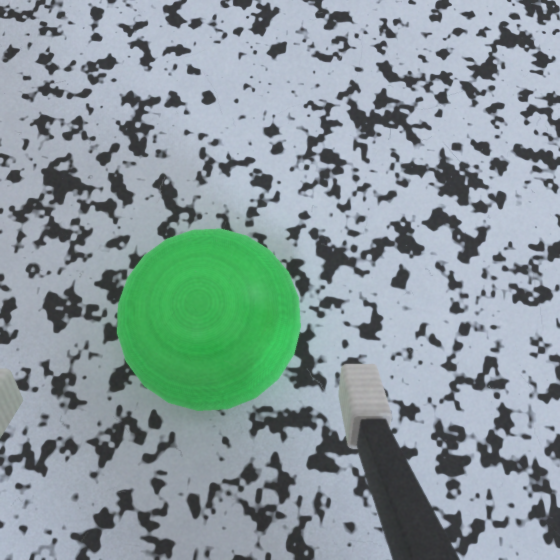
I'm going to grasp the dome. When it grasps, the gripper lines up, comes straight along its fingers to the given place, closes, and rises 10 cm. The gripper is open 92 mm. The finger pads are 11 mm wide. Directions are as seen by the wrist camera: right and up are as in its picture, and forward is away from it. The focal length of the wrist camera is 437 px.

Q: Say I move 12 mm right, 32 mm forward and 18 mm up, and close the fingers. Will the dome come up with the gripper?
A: Yes
